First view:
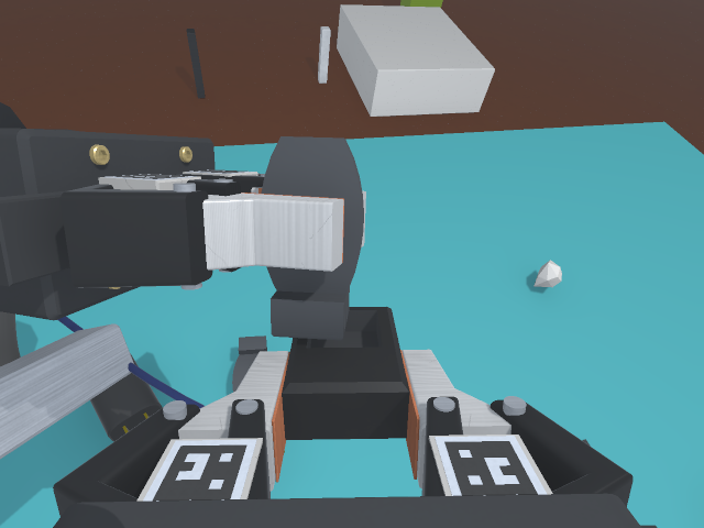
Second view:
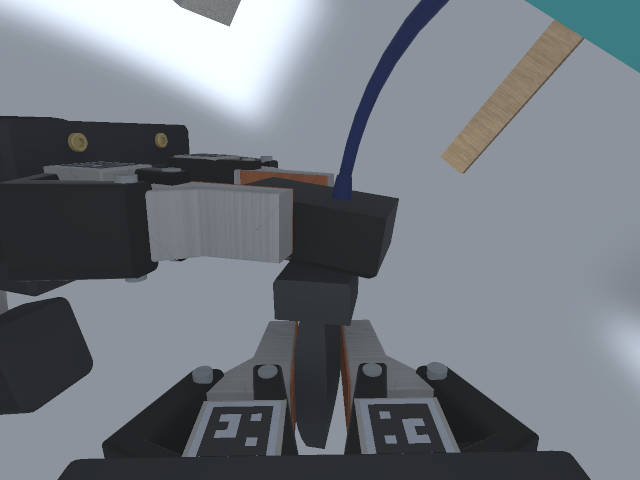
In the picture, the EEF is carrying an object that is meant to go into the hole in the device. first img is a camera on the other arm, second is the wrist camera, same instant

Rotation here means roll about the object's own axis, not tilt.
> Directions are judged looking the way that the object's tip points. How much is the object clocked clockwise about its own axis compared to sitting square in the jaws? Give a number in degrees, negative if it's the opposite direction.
-12
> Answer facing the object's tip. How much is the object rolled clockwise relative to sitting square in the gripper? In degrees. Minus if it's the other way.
+12
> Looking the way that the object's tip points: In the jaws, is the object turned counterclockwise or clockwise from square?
counterclockwise
